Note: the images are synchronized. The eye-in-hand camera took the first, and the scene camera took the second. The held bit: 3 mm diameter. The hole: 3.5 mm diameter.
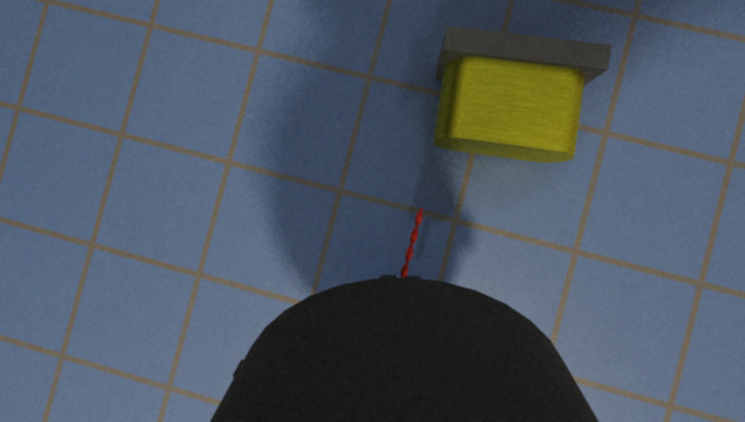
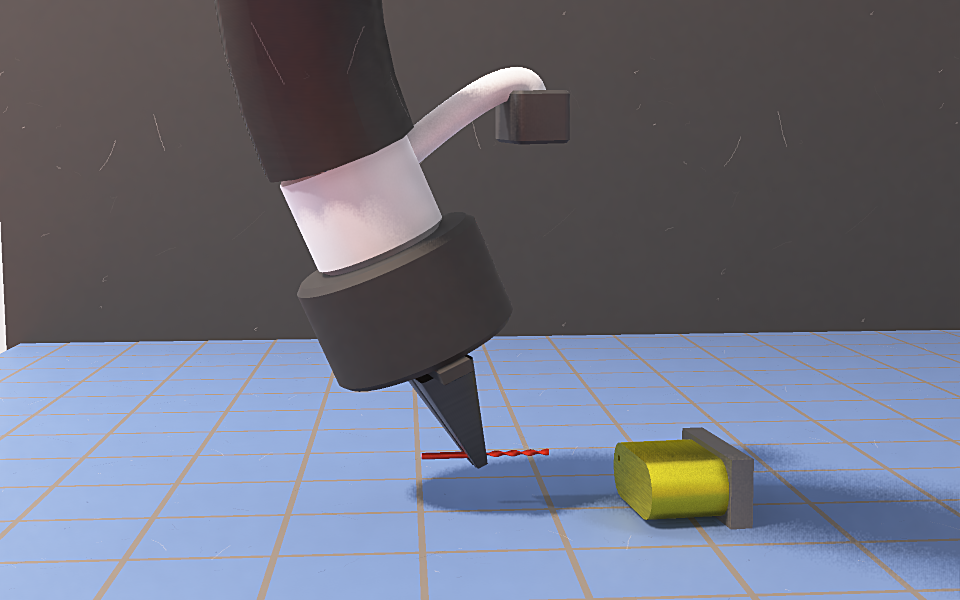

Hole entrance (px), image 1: [455, 142]
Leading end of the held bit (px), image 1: [421, 208]
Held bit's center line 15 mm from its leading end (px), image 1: [412, 243]
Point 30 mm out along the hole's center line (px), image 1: [445, 212]
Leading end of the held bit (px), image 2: [548, 451]
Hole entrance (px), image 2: [618, 458]
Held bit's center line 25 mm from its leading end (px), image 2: [493, 453]
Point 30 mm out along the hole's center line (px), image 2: [553, 461]
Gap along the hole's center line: 30 mm
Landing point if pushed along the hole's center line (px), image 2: [612, 449]
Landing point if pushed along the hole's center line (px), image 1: [431, 137]

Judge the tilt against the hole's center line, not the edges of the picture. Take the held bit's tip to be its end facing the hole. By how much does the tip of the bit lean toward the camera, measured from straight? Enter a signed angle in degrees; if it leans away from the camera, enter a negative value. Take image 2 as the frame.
7°

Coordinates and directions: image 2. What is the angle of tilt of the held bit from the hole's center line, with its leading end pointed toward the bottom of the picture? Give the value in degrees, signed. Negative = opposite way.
+1

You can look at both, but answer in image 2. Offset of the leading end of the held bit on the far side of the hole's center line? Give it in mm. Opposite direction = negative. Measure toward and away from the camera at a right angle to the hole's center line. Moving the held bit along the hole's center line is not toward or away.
+9

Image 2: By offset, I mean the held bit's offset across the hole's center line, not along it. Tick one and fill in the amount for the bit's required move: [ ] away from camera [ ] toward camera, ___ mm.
Toward camera, 9 mm

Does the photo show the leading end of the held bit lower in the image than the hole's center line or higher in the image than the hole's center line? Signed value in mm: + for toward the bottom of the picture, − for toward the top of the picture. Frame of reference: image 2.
-4
